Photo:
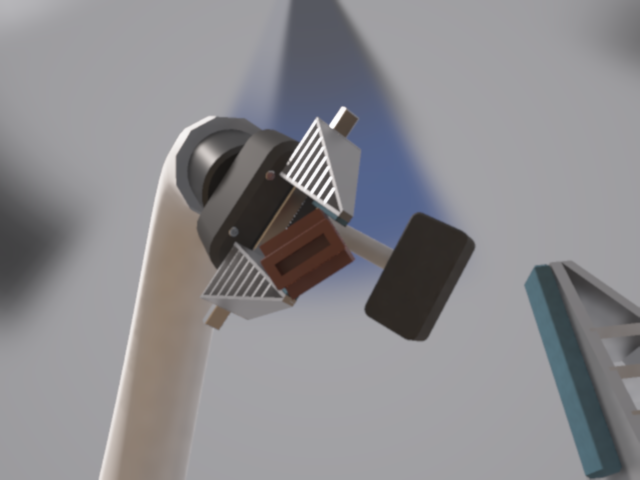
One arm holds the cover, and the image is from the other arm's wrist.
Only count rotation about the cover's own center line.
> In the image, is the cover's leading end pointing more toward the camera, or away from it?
toward
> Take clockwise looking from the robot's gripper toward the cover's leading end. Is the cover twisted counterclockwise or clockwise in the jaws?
counterclockwise
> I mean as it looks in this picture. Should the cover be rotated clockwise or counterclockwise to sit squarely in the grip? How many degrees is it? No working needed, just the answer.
counterclockwise, 23°
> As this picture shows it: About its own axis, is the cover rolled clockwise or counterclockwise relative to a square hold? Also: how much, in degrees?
clockwise, 23°
